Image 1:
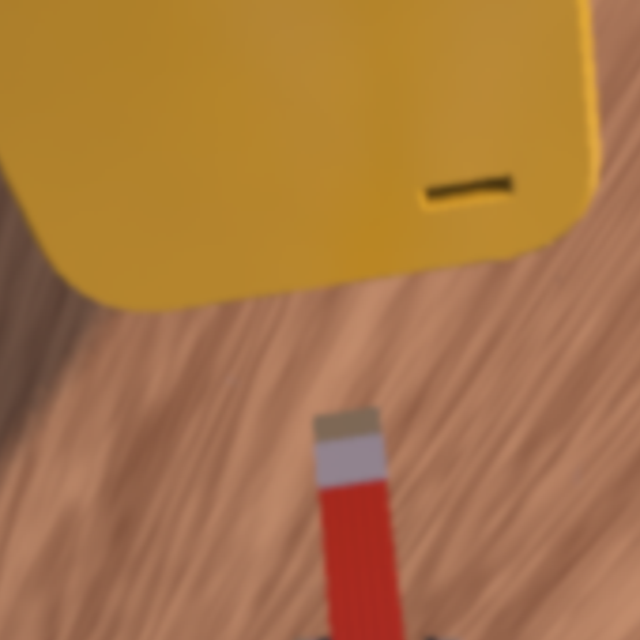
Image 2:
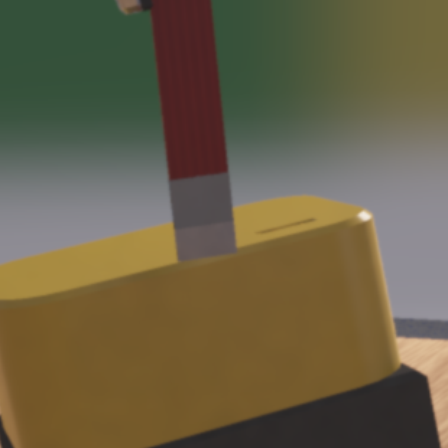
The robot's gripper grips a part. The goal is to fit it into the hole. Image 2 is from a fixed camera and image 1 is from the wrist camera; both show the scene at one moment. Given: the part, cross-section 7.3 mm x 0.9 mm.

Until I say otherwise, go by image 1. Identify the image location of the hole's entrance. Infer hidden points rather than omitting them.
(467, 193)
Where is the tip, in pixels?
(346, 413)
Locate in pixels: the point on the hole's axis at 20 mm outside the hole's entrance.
(474, 332)
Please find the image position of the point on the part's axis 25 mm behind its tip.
(364, 603)
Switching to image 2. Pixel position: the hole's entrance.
(286, 226)
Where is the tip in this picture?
(207, 256)
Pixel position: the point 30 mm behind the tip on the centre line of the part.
(181, 10)
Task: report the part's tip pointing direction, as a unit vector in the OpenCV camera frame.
[0.09, 0.98, 0.18]
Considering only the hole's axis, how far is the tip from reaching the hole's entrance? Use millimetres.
2 mm
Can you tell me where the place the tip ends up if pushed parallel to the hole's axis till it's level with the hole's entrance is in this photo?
(211, 274)
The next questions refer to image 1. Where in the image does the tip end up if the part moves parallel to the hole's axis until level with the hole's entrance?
(346, 399)
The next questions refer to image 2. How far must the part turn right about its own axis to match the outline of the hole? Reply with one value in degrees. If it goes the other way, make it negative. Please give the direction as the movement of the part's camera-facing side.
4
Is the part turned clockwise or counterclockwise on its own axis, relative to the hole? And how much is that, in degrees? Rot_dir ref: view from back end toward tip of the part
clockwise, 4°
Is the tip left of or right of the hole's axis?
left
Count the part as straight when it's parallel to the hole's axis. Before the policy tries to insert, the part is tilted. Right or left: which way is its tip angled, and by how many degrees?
Left, 6 degrees
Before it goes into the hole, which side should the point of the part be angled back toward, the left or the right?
It should be angled back toward the right.
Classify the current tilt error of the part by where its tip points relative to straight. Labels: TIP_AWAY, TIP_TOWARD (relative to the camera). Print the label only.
TIP_AWAY
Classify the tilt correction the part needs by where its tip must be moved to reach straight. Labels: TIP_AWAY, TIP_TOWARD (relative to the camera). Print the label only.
TIP_TOWARD
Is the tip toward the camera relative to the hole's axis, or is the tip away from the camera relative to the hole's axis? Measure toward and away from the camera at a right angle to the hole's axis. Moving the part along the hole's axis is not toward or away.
toward
